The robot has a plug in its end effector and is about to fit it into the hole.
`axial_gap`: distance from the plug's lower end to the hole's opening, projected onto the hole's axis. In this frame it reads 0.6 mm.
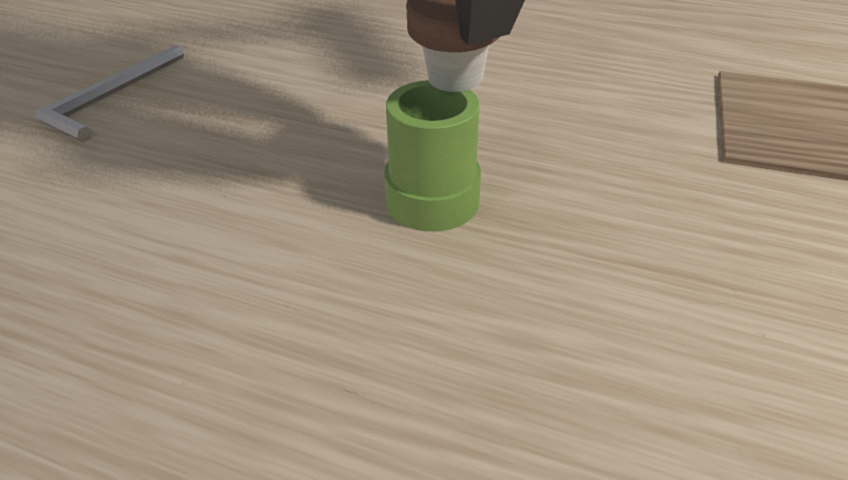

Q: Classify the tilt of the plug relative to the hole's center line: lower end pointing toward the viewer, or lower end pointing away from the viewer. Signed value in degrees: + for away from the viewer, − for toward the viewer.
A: 2

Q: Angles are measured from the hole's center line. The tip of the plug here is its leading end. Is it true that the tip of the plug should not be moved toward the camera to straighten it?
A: No

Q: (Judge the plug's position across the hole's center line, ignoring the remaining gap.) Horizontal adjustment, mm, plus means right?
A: -8.6 mm

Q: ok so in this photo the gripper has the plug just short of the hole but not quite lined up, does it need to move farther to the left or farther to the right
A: farther to the left

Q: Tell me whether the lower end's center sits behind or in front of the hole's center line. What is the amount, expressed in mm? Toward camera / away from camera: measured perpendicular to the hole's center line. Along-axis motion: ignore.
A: 18.6 mm behind

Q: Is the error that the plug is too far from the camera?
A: Yes

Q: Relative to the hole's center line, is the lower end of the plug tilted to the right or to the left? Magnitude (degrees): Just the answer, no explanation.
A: 1 degree right
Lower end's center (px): [455, 76]
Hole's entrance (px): [432, 102]
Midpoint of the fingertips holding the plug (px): [458, 17]
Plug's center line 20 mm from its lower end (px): [455, 29]
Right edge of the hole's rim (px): [467, 102]
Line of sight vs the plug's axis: 60 degrees
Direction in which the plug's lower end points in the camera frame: [0.03, 0.72, 0.69]
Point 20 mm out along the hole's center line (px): [432, 52]
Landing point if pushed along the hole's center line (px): [455, 78]
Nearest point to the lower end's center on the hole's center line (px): [432, 100]
